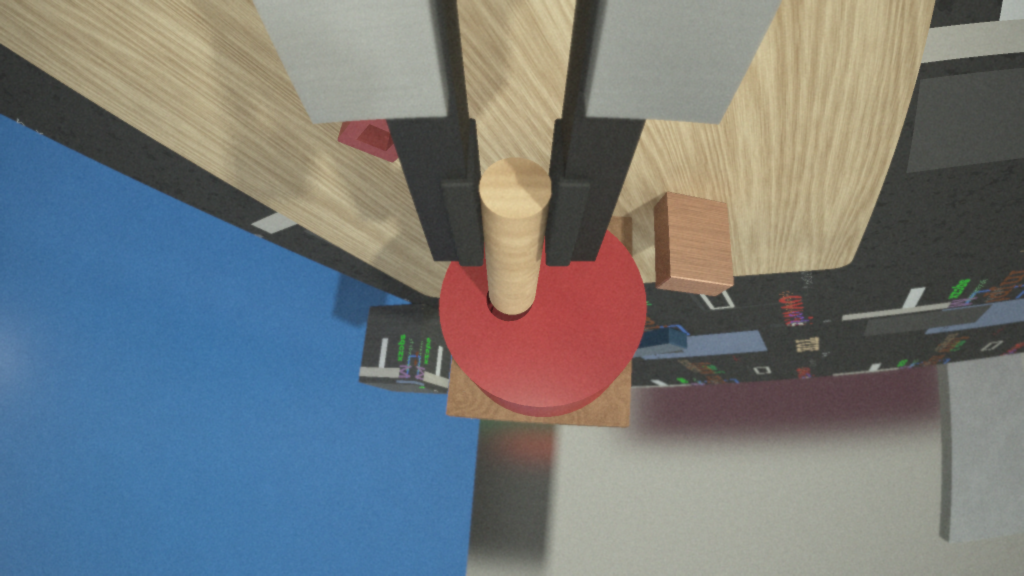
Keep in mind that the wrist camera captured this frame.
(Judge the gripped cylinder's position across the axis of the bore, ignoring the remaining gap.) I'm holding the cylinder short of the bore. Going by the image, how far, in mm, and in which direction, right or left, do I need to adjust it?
1 mm, left
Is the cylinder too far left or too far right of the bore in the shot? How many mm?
Right, 1 mm
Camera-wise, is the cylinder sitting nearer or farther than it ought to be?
farther
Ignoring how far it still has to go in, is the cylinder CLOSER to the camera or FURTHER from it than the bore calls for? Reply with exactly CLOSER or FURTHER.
FURTHER
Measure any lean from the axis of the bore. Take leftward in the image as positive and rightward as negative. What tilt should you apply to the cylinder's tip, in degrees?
-4°
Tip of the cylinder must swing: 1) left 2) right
2
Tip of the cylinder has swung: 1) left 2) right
1
